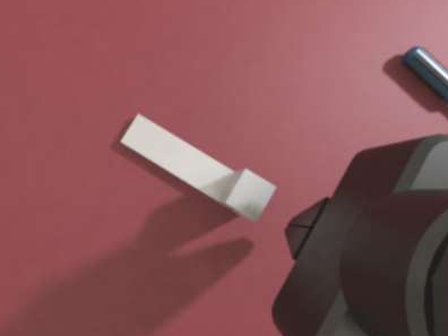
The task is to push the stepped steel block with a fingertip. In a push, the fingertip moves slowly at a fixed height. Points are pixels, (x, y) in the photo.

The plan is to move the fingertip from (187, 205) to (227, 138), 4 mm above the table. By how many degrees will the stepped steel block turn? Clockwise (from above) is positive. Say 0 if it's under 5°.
52
